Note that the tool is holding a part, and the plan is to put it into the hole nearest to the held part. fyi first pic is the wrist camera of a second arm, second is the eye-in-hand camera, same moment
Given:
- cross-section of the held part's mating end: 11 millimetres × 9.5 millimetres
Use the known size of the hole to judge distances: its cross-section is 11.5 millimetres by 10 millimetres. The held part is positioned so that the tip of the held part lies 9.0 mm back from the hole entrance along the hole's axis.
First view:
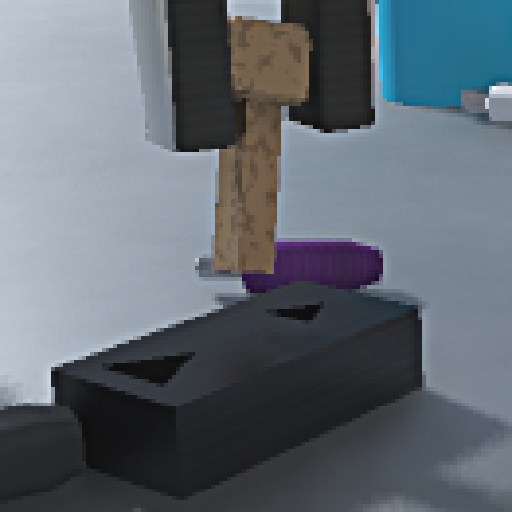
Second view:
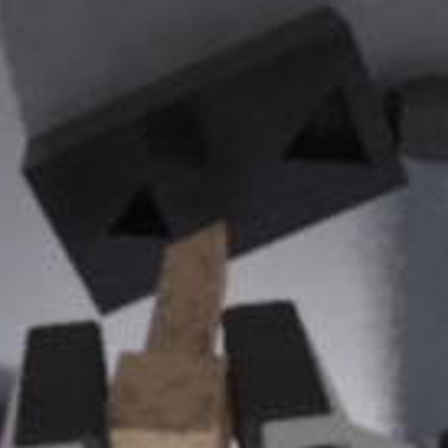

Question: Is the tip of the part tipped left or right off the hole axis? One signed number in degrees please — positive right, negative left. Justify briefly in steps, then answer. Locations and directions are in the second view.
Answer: Tip at (206, 248)
30 mm back along its center line: (179, 384)
If it were straight, that would be at (226, 343)
The difference has a component of 51.9 px left
At about 7.32 px/mm, that's 51.9 / 7.32 = 7.1 mm
Its rear end leans asin(7.1 / 30) = 14° that way, so its tip points right
Final answer: 14
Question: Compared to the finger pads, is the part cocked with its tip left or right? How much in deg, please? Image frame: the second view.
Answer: 13 deg right
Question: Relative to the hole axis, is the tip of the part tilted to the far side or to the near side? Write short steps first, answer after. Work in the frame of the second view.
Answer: Tip at (206, 248)
30 mm back along its center line: (179, 384)
If it were straight, that would be at (226, 343)
The difference has a component of 39.8 px to the far side
At about 6.25 px/mm, that's 39.8 / 6.25 = 6.4 mm
Its rear end leans asin(6.4 / 30) = 12° that way, so its tip points to the near side
Final answer: Near side
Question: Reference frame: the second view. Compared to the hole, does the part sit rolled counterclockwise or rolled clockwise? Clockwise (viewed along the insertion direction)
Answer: Clockwise
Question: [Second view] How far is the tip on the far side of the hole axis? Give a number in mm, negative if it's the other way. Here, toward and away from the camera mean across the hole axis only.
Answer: 2.8
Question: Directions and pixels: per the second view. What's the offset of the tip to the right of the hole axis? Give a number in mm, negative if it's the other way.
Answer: 9.7
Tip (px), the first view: (241, 271)
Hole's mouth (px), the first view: (299, 312)
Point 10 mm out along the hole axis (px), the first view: (296, 259)
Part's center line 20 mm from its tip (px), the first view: (247, 159)
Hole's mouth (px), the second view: (142, 218)
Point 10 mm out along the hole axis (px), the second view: (144, 244)
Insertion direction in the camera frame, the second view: [-0.08, -0.46, 0.88]
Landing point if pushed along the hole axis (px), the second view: (201, 225)
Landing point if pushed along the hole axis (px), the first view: (244, 319)
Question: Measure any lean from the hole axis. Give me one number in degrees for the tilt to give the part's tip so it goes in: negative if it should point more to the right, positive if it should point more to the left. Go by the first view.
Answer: -7°
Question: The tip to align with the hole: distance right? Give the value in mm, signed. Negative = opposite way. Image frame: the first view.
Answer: 9.9
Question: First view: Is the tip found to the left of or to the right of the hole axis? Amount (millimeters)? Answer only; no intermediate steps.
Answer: 9.9 mm left
